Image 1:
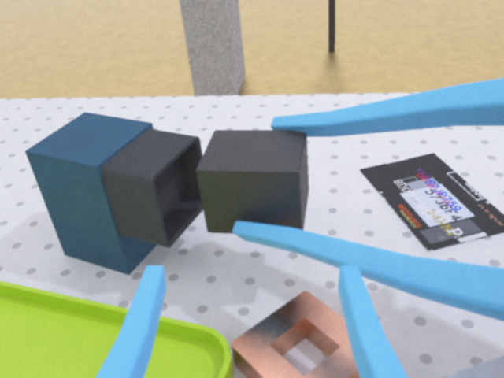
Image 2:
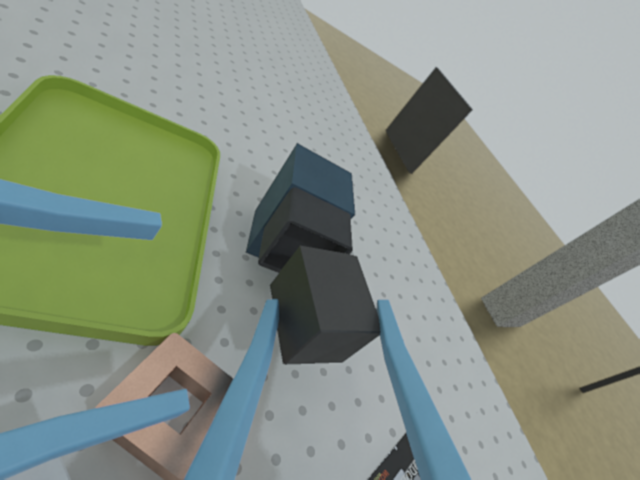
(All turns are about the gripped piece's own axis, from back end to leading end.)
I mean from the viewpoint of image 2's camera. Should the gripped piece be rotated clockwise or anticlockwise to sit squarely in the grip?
anticlockwise
